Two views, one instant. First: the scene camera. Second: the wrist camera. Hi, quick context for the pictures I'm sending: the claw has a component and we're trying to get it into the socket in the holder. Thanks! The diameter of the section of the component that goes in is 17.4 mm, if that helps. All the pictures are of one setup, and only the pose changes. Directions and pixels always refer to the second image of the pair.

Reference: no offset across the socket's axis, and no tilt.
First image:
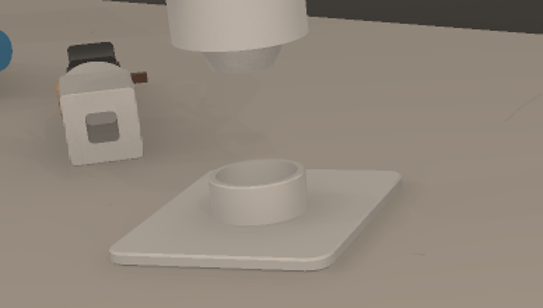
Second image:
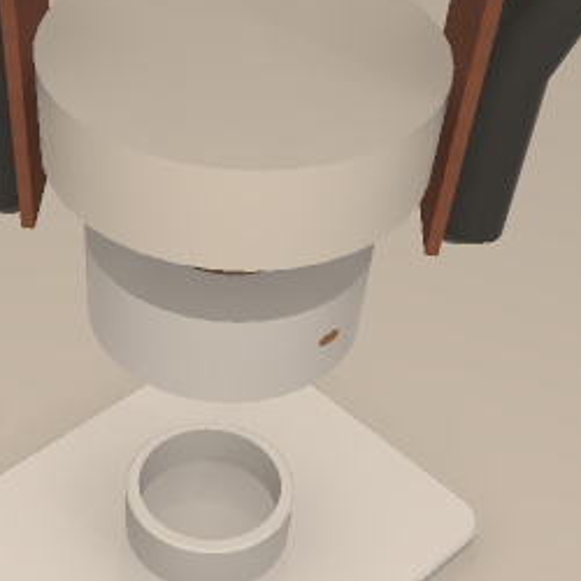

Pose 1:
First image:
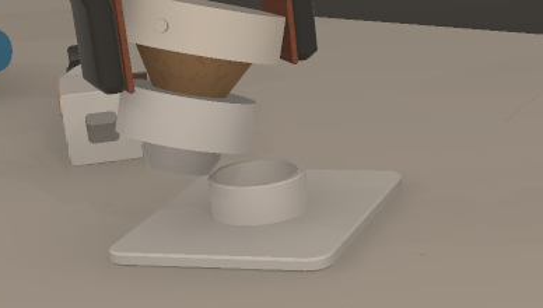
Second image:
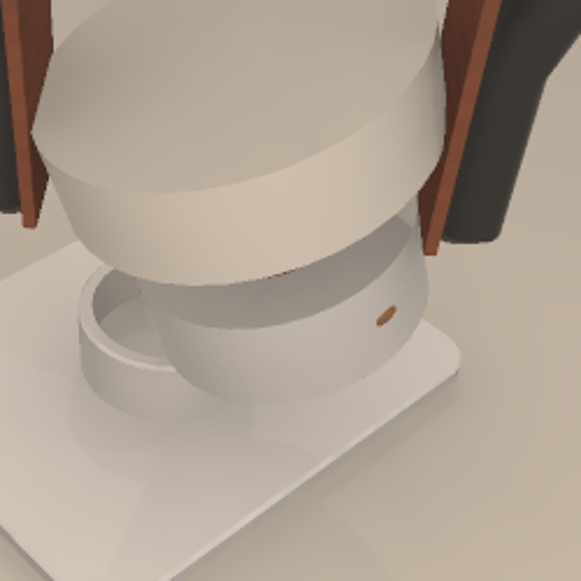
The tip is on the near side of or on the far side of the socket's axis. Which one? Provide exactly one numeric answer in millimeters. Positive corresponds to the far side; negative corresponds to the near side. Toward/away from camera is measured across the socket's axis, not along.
-7

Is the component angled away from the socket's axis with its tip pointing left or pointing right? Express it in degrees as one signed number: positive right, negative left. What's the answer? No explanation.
17

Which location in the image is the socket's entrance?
(169, 303)

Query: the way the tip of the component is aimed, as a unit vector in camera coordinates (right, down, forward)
[0.27, 0.61, 0.74]

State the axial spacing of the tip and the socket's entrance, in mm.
2 mm

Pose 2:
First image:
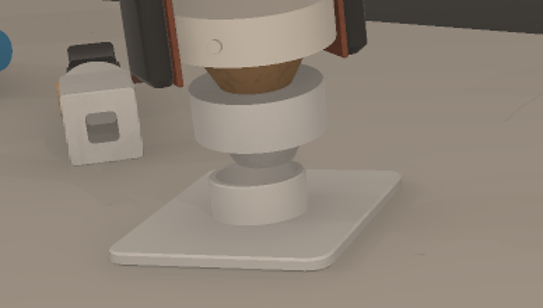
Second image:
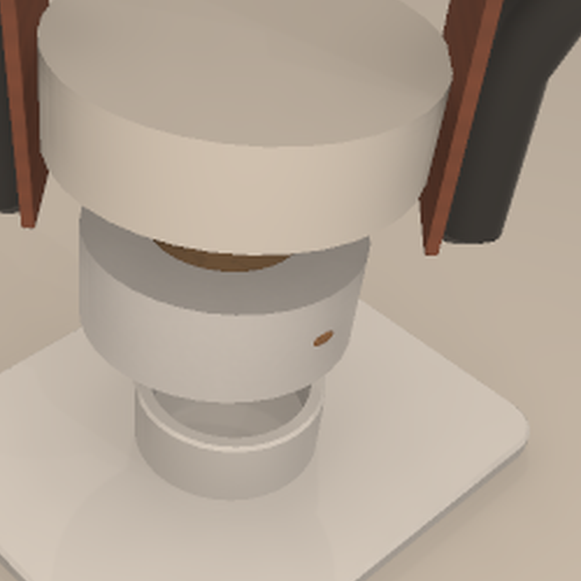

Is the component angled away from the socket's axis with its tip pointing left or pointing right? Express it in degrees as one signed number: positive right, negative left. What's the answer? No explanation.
-2

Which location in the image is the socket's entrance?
(230, 377)

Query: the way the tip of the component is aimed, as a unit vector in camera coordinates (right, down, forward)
[-0.06, 0.71, 0.71]

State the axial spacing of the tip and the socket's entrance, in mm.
3 mm

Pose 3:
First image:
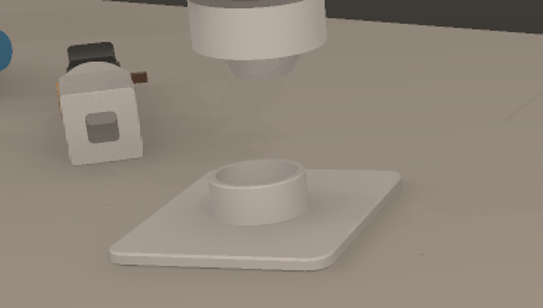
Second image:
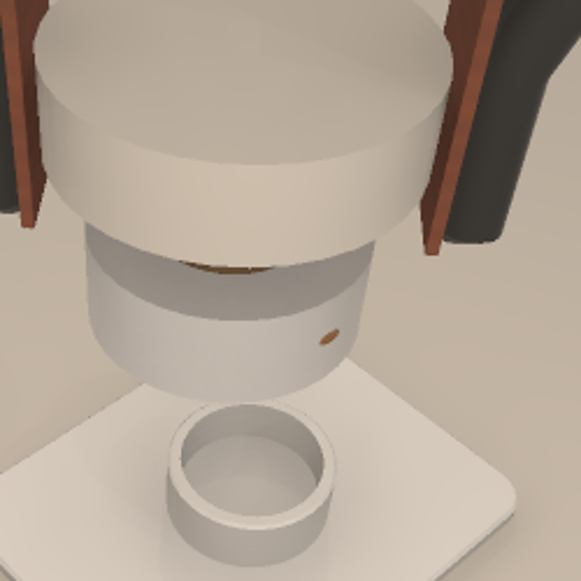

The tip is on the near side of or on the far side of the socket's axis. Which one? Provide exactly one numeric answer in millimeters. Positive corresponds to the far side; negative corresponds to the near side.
-2

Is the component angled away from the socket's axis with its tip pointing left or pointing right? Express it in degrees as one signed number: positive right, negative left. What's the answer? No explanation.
0

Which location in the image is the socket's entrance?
(252, 458)

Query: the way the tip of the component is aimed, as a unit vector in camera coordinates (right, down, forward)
[-0.02, 0.66, 0.75]

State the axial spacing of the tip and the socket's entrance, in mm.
22 mm

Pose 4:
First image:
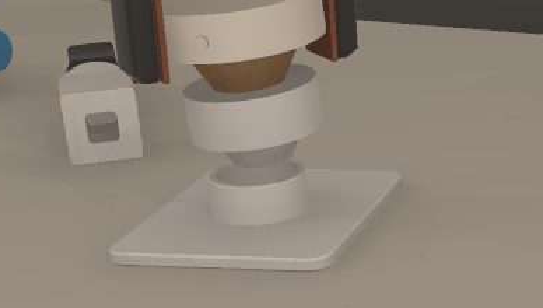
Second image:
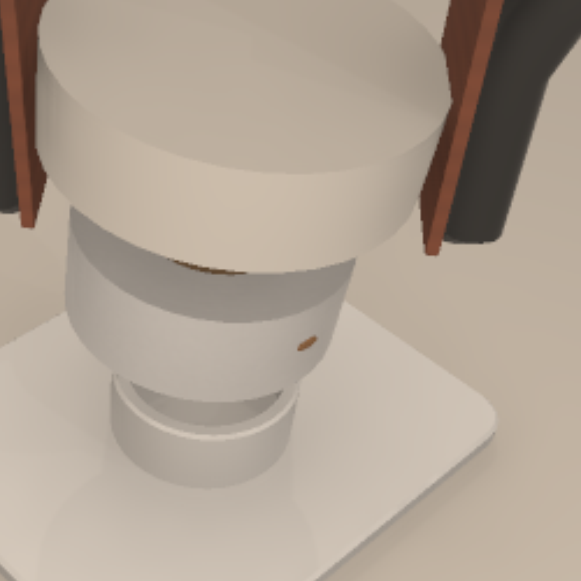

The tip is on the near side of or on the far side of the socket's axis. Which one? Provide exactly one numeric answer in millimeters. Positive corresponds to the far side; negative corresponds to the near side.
0

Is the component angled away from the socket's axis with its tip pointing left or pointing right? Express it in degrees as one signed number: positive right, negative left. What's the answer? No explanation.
-4

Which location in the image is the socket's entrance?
(206, 366)

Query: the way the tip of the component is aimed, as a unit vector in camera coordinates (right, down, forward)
[-0.12, 0.64, 0.76]

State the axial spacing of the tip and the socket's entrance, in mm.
3 mm

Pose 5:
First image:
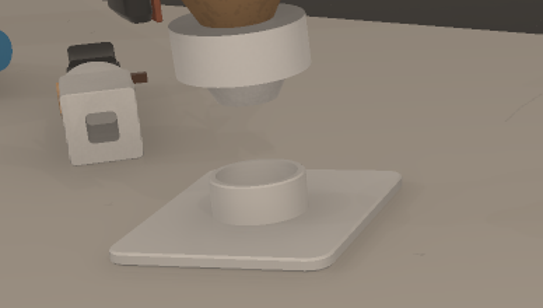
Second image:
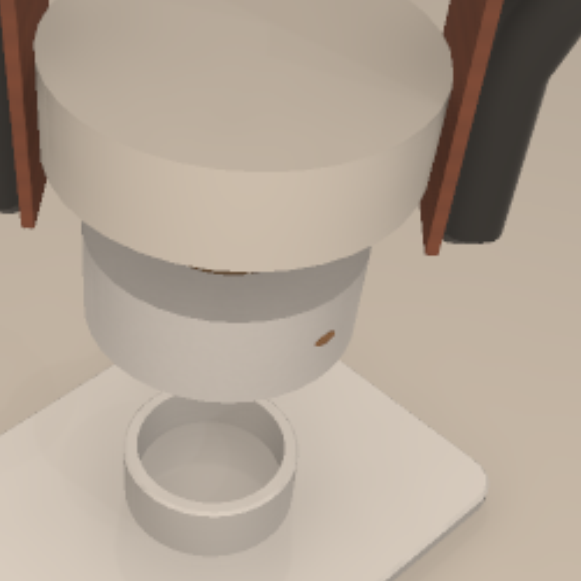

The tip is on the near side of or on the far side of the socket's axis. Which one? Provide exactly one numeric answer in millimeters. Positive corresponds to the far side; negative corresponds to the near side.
0

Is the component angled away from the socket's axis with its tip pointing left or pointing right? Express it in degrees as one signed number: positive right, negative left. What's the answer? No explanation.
-2

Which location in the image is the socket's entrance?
(210, 443)

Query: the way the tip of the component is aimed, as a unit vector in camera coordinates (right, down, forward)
[-0.04, 0.65, 0.76]

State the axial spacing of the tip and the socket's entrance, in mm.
17 mm
